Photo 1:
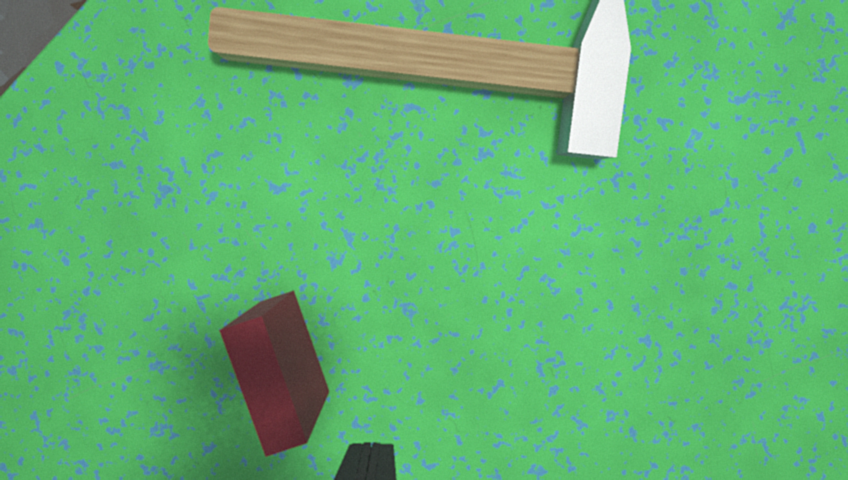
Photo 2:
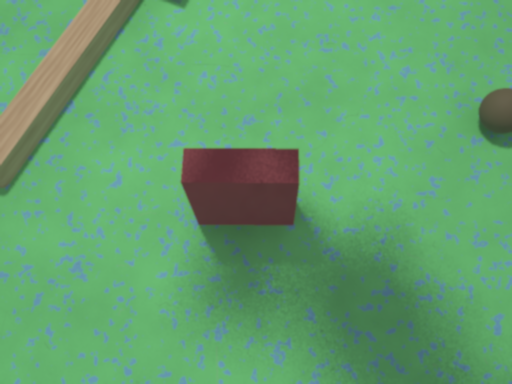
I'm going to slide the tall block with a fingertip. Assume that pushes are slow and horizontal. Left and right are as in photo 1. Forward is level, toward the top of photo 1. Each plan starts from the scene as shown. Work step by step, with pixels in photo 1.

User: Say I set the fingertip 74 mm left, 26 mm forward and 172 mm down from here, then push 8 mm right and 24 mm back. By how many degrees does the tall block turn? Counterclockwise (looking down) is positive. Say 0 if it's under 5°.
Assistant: Center of mass: (281, 364)
Path: (256, 262) to (272, 306)
The line of the push goes through the center of mass.
That leaves almost no lever to turn it.
Answer: 0

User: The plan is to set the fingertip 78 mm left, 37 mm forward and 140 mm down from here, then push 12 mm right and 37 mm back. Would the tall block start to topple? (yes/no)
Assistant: Center of mass: (281, 364)
Path: (229, 247) to (257, 323)
The push is 48 mm up, and the edge of the base is 31 mm past the center of mass.
Tipping takes table friction over about 0.6, and most tables have less.
Answer: no
